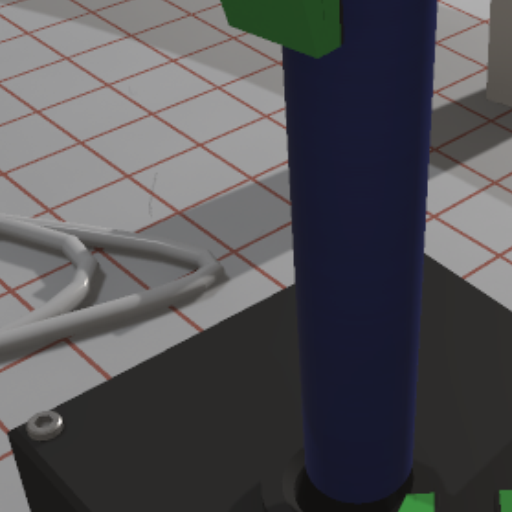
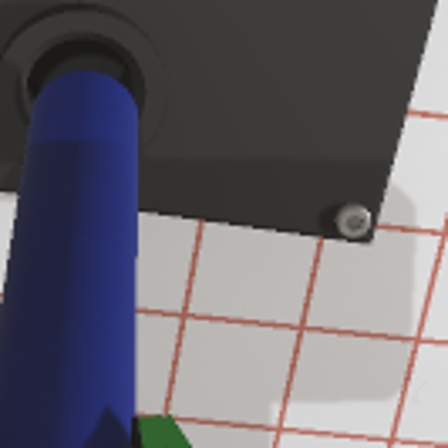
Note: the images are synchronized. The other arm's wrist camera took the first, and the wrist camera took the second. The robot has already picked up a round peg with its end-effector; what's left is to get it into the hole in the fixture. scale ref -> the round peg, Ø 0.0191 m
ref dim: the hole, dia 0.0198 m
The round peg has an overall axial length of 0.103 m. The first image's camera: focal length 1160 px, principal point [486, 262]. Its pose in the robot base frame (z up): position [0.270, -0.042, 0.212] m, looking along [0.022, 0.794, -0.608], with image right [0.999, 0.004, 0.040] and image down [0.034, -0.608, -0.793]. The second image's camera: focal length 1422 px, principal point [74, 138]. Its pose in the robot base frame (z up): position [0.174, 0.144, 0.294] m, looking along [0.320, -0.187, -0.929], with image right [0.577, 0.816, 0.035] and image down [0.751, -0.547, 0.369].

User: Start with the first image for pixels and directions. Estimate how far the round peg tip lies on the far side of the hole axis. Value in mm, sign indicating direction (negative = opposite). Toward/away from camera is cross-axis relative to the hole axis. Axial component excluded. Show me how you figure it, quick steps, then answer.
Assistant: The first image: leading end at [359, 457], hole at [348, 478]
The second image: leading end at [84, 119], hole at [80, 94]
Let g be the gap along the axis, d the offset away from the first image's camera, and s the offset to the right in the first image
s ≈ 2.1 mm
In the first image it looks 3.6 mm out along the axis: 0.67 g + 0.74 d - 0.01 s = 3.6
In the second image it looks 4.6 mm out along the axis: 0.34 g - 0.56 d + 0.76 s = 4.6
Solving: g = 6.8 mm, d = -1.2 mm
=> -1.2
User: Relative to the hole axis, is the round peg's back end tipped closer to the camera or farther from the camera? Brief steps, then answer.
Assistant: Leading end at [359, 457]
50 mm back along its center line: [359, 257]
If it were straight, that would be at [350, 229]
The difference has a component of 25.4 px closer to the camera
At about 3.99 px/mm, that's 25.4 / 3.99 = 6.4 mm
Its back end leans asin(6.4 / 50) = 7° that way, so its leading end points farther from the camera
=> closer
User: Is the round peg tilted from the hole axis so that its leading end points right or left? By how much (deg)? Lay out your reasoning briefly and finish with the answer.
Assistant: Leading end at [359, 457]
50 mm back along its center line: [359, 257]
If it were straight, that would be at [350, 229]
The difference has a component of 7.2 px right
At about 6.73 px/mm, that's 7.2 / 6.73 = 1.1 mm
Its back end leans asin(1.1 / 50) = 1° that way, so its leading end points left
=> left, 1°
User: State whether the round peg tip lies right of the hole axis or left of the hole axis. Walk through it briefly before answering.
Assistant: Leading end at [359, 457], hole at [348, 478]
Gap along the axis ≈ 6.7 mm
Pushed straight in, it lands at [360, 483]
Its miss has a component of 11.6 px right
Scale that way ≈ 5.55 px/mm
Offset = 11.6 / 5.55 = 2.1 mm
=> right
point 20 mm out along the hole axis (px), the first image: [344, 399]
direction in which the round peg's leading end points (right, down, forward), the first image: [-0.08, 0.71, 0.70]
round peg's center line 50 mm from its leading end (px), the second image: [71, 273]
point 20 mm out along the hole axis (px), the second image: [85, 134]
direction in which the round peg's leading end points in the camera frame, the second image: [0.04, -0.46, 0.89]
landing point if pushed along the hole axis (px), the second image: [83, 106]
